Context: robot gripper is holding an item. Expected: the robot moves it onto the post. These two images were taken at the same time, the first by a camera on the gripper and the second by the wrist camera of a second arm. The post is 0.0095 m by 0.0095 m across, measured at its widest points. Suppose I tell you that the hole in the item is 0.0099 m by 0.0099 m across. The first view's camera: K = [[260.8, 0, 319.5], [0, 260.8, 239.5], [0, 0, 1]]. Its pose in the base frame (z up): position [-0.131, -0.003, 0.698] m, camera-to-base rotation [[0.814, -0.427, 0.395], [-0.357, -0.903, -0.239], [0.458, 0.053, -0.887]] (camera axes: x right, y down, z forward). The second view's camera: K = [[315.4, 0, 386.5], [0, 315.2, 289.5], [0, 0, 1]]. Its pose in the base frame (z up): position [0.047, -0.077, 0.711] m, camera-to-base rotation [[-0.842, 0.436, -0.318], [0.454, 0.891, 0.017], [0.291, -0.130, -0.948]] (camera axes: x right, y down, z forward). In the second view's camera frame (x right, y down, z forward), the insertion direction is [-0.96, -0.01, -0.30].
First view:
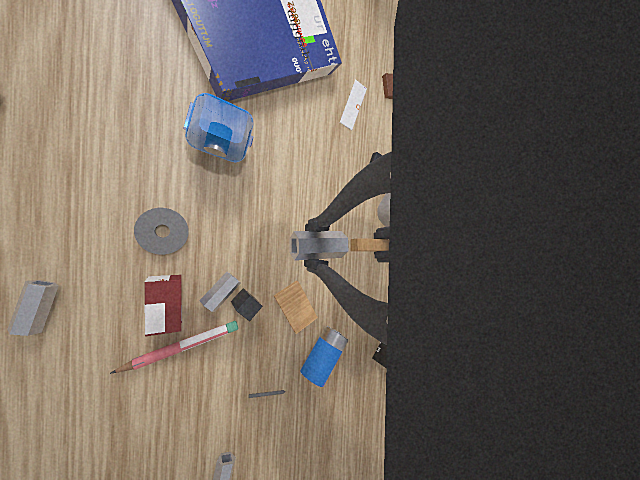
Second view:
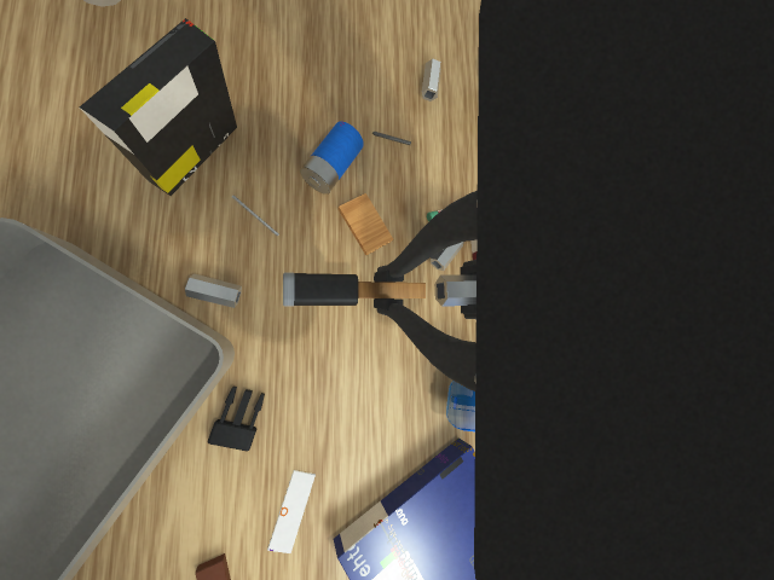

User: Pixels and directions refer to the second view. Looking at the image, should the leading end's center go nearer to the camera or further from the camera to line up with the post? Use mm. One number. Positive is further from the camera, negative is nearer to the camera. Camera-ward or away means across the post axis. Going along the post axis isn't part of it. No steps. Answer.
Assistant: +1.4
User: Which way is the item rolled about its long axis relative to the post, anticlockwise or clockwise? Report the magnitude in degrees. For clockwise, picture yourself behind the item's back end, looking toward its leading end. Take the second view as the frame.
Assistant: 4° clockwise
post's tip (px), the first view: (354, 244)
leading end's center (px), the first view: (342, 244)
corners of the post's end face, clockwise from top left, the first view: (350, 239), (357, 238), (357, 250), (350, 251)
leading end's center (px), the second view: (440, 290)
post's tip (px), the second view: (422, 290)
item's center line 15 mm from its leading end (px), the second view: (461, 290)
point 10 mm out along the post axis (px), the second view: (437, 290)
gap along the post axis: 11.6 mm
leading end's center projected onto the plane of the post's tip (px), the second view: (423, 290)
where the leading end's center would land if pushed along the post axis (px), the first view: (355, 244)
